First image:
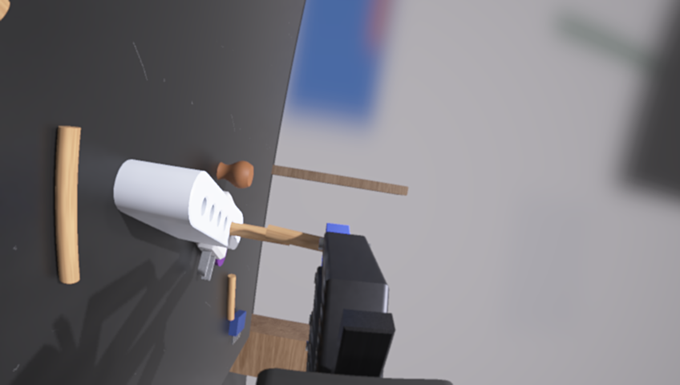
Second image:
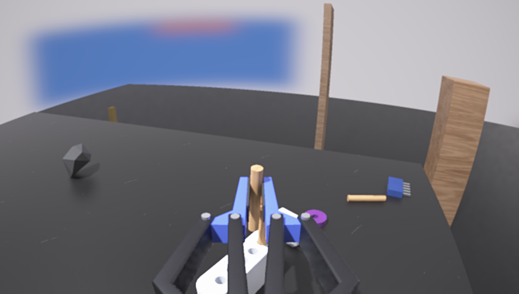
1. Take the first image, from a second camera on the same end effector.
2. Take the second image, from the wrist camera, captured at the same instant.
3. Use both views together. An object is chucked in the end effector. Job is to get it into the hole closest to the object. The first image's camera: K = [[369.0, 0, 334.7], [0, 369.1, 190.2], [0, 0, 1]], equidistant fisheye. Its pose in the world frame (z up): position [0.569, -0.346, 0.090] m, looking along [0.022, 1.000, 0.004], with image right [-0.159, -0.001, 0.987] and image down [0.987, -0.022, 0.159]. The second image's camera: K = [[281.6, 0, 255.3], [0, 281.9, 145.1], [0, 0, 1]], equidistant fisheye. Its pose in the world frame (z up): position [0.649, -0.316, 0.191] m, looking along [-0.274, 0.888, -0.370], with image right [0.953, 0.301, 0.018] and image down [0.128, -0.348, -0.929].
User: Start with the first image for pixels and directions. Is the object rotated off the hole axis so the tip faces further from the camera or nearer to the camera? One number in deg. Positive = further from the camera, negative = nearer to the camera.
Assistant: 3

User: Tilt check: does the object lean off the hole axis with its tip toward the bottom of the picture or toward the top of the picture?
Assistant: up

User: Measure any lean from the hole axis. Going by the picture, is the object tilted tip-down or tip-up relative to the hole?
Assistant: tip-up

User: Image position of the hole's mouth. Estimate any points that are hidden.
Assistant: (226, 224)

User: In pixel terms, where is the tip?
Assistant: (267, 231)

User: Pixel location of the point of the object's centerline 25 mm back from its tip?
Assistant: (314, 242)

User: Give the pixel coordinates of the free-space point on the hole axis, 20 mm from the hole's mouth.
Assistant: (262, 230)

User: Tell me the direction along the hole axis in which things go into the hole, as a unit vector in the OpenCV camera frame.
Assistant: [-0.99, -0.16, 0.00]

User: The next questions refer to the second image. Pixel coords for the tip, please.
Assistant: (253, 228)

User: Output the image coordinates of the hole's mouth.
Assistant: (253, 250)

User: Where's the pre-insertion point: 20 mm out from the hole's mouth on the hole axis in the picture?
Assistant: (253, 231)

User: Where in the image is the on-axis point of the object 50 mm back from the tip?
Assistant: (256, 170)

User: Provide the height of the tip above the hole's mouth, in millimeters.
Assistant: 22.8 mm

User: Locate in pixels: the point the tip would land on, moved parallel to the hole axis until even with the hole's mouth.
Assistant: (253, 250)

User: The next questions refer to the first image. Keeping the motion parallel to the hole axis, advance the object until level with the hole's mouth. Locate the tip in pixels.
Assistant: (226, 224)
